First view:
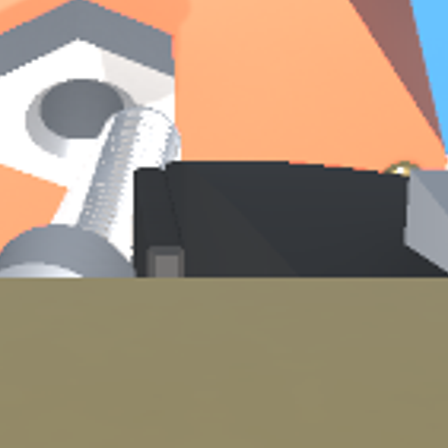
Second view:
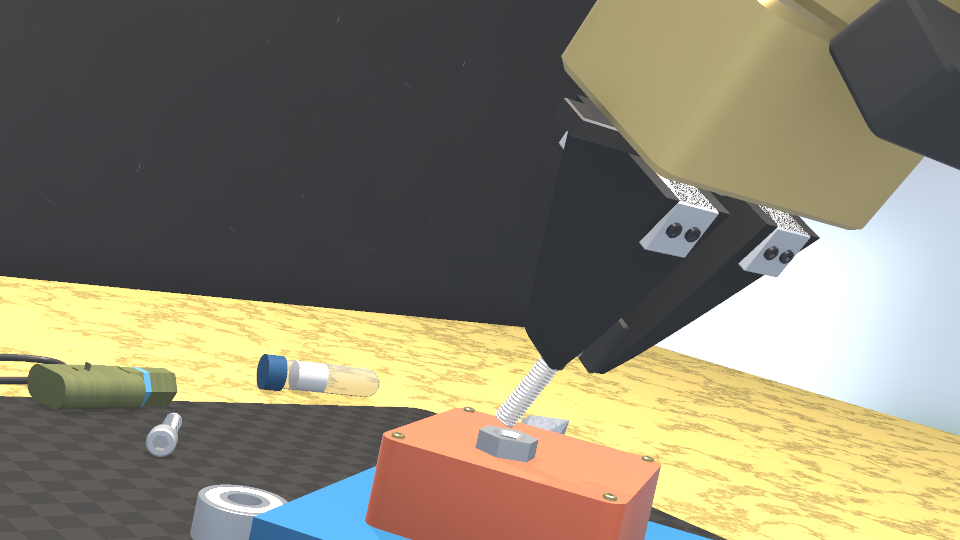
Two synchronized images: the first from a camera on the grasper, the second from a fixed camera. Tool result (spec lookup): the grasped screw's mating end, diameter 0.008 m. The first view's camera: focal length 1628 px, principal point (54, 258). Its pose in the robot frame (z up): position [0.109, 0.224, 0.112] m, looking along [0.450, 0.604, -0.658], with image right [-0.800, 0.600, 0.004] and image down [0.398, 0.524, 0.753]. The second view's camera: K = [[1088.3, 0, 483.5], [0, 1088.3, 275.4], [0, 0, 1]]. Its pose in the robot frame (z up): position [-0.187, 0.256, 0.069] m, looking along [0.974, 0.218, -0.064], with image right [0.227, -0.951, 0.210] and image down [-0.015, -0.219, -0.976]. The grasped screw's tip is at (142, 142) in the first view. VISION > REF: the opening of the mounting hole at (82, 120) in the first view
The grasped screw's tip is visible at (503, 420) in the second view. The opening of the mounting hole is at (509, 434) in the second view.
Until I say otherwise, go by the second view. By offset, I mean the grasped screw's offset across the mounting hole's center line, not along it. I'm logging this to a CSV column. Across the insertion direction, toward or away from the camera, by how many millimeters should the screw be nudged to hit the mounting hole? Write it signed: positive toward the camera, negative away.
-5
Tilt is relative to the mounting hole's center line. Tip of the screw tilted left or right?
Left
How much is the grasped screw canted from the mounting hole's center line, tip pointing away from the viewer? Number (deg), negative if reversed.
7
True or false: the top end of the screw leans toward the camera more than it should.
True
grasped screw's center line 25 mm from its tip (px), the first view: (87, 252)
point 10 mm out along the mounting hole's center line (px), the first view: (83, 192)
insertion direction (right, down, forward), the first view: [0.00, -0.75, 0.66]
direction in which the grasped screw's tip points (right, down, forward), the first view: [0.23, -0.43, 0.87]
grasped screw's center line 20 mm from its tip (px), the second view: (540, 375)
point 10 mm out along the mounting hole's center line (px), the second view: (515, 405)
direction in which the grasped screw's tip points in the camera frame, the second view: [-0.60, 0.78, 0.19]
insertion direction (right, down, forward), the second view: [-0.21, 0.98, 0.06]
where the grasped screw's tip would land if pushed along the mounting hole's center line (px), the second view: (500, 435)
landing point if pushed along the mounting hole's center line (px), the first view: (140, 105)
